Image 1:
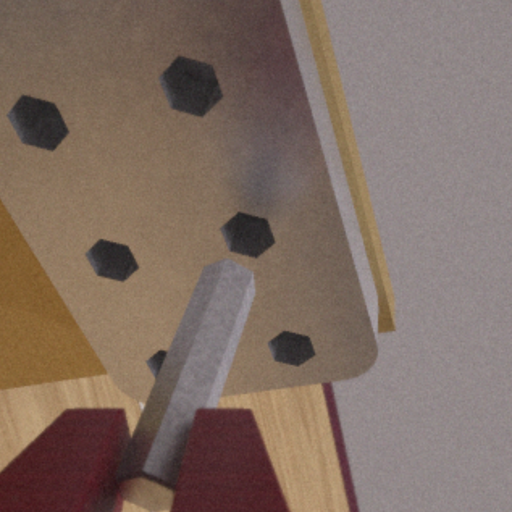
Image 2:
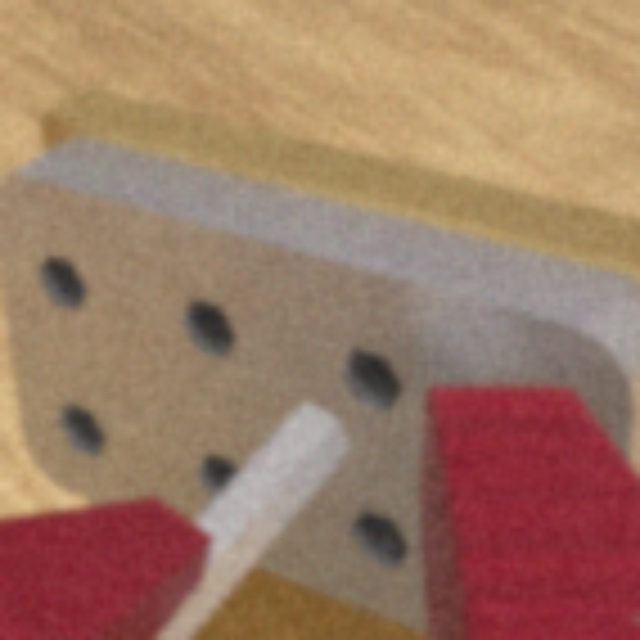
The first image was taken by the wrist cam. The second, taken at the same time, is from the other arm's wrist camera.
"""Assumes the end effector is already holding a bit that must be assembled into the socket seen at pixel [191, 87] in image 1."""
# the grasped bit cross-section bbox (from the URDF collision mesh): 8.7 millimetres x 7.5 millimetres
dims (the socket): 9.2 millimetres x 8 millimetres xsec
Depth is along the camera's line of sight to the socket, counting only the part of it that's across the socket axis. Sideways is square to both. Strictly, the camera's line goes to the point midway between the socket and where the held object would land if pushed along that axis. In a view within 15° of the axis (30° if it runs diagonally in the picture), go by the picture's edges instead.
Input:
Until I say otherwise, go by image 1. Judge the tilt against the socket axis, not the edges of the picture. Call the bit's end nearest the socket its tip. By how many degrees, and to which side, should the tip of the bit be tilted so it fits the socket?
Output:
4° to the left
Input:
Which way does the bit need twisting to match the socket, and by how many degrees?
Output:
Counterclockwise, 15°
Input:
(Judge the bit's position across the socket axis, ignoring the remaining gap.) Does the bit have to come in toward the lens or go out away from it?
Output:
in
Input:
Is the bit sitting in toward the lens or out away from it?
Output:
out
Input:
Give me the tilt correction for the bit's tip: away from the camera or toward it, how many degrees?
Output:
Away from the camera, 6°
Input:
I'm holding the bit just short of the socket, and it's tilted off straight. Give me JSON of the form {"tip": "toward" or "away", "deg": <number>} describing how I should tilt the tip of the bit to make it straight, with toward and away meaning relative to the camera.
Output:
{"tip": "away", "deg": 6}
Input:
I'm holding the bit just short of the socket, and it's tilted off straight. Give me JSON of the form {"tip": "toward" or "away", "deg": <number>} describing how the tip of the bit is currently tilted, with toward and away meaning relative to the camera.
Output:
{"tip": "toward", "deg": 6}
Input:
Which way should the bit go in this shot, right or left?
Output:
It should go left.
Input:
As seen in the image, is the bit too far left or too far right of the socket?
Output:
Too far right
